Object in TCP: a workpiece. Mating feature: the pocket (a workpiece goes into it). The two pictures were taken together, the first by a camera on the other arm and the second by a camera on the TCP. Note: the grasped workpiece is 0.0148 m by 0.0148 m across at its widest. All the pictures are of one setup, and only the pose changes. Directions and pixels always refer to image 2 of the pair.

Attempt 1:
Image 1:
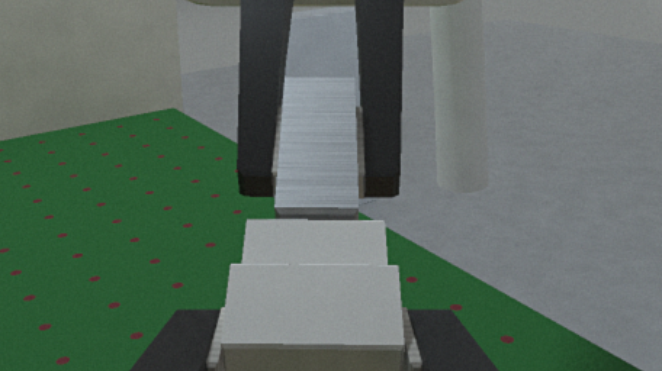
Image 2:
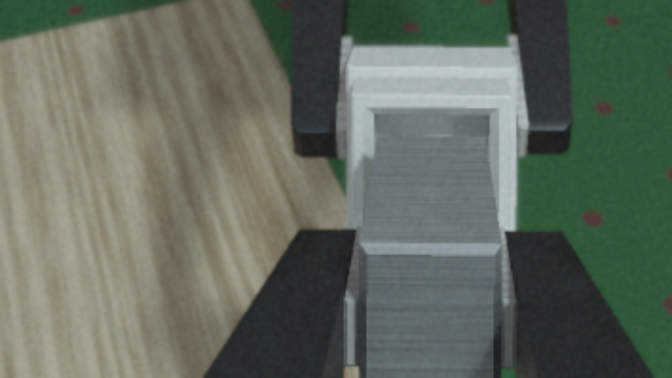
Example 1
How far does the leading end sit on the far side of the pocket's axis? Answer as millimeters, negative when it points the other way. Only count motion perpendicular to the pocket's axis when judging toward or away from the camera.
0.0

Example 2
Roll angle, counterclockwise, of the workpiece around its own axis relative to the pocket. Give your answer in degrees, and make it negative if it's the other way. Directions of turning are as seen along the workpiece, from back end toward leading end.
0

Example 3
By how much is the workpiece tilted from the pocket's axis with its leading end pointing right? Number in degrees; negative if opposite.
0

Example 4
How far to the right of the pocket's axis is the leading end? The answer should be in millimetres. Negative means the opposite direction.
0.0
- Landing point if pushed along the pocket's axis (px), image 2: (431, 175)
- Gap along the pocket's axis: 5.0 mm

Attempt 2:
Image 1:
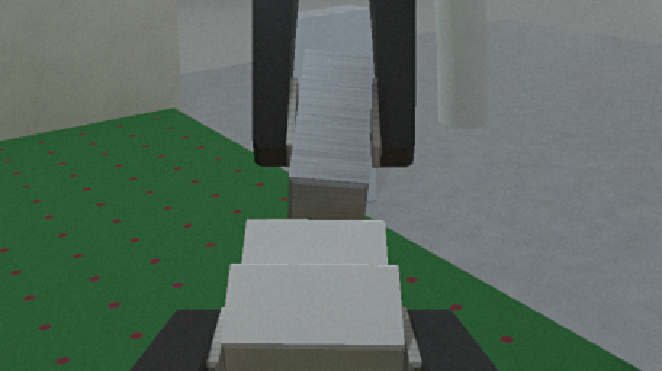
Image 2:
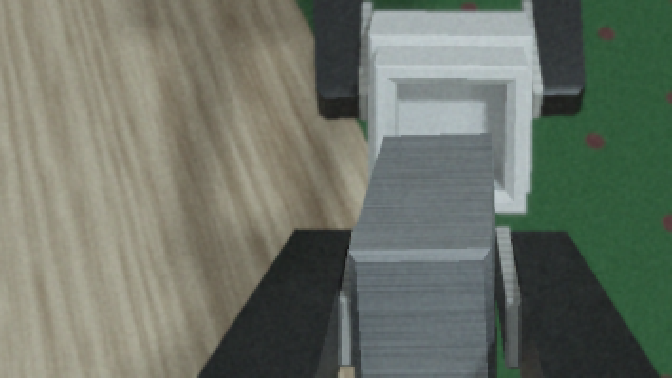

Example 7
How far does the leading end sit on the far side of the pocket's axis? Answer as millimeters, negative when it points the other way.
+0.9

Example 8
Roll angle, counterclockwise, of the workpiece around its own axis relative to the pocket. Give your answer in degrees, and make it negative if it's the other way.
+3

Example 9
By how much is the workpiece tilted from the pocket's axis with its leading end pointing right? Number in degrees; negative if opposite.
+3

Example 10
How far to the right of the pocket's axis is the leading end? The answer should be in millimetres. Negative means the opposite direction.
-1.7
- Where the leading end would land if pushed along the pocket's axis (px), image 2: (439, 147)
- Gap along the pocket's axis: 12.8 mm

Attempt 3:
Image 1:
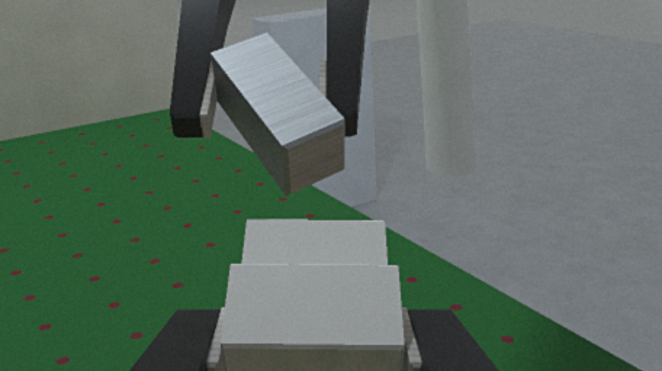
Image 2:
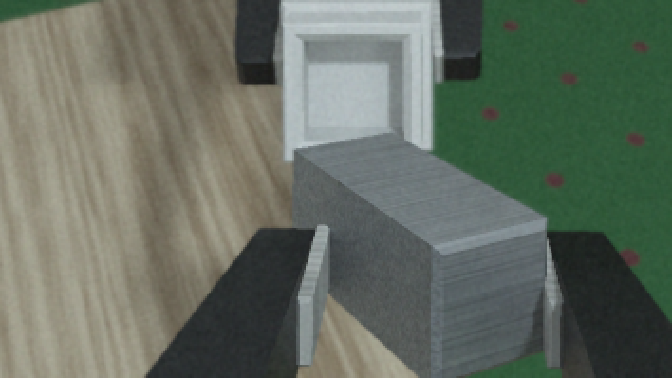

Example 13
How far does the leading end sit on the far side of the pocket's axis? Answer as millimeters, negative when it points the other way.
+5.2

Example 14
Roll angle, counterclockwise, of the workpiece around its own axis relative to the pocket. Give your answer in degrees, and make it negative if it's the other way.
-1

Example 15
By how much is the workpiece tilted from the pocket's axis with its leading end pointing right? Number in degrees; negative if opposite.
-30

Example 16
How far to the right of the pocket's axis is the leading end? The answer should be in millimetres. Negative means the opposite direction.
+2.0
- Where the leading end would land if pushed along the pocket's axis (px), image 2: (356, 126)
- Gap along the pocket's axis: 29.6 mm

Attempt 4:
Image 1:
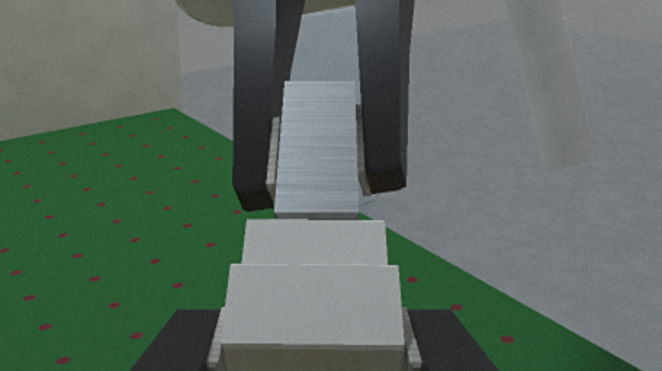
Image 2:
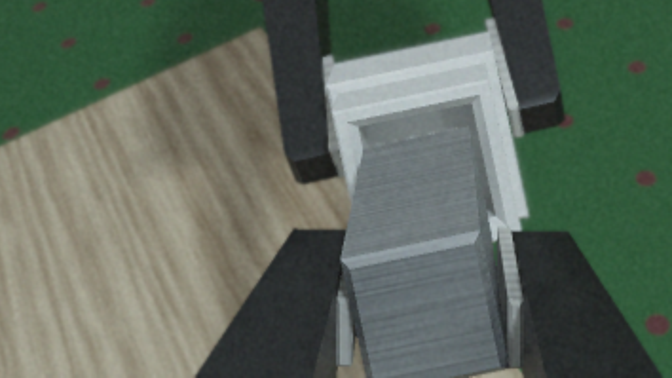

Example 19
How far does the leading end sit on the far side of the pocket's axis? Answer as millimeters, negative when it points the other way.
+0.3

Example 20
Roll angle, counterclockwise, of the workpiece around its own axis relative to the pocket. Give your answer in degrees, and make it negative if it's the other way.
0

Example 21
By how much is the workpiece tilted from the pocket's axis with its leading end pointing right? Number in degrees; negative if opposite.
0

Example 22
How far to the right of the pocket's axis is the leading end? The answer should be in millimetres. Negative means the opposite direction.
+0.1
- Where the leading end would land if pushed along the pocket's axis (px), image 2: (427, 177)
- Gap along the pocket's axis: 4.1 mm

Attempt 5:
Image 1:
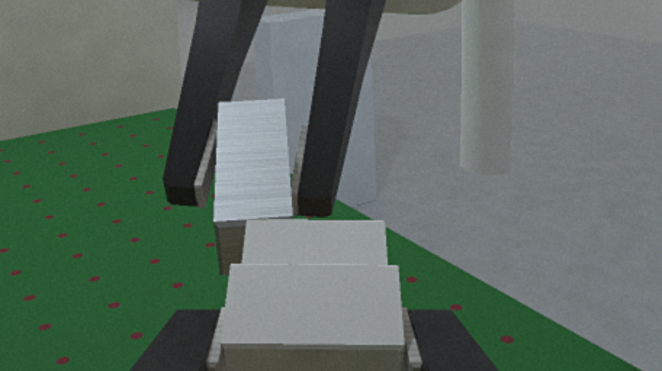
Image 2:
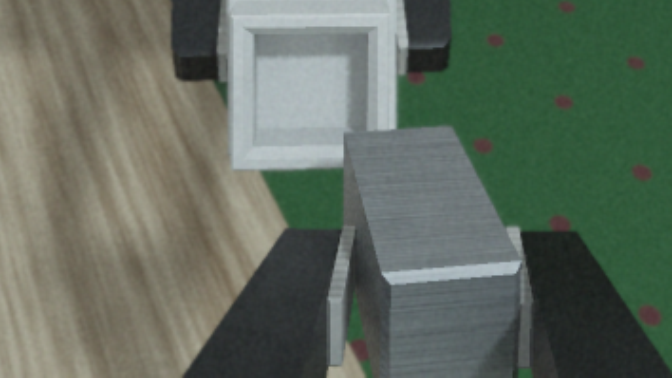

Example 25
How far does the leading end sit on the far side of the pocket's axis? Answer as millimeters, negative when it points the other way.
+9.6

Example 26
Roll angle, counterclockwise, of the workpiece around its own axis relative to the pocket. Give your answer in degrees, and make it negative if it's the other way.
0

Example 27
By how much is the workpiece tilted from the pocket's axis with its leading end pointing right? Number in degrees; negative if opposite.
-6

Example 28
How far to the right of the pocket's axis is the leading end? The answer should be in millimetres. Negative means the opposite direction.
+11.5
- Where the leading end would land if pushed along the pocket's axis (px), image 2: (392, 151)
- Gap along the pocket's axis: 9.6 mm
